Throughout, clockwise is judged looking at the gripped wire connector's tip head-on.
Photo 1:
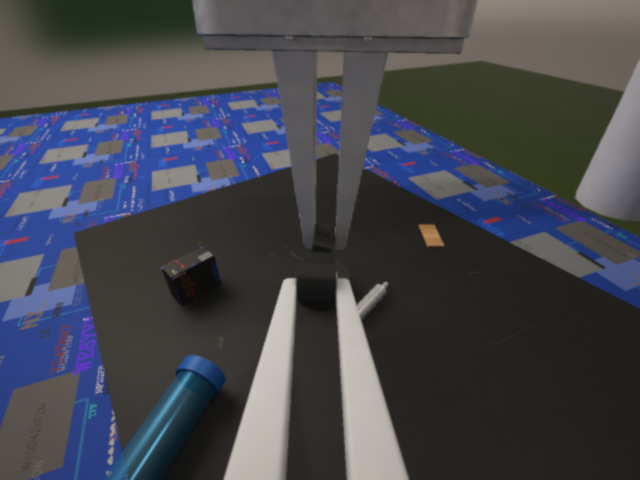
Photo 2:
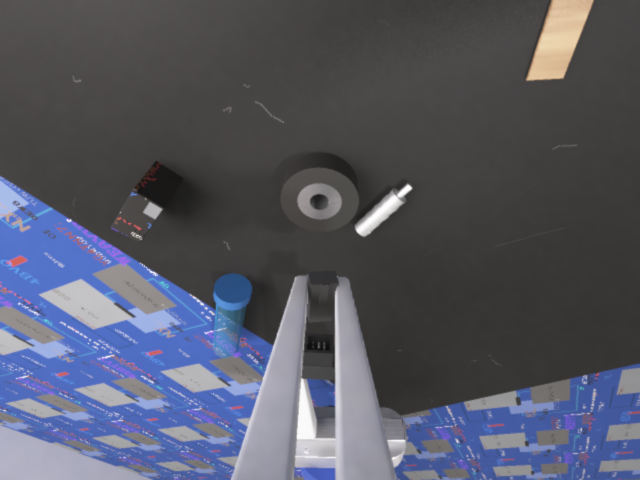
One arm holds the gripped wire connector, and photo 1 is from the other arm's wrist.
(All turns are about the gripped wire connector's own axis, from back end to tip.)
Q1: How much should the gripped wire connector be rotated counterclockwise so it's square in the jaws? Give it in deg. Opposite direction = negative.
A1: 11
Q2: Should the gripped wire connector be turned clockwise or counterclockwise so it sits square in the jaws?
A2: counterclockwise
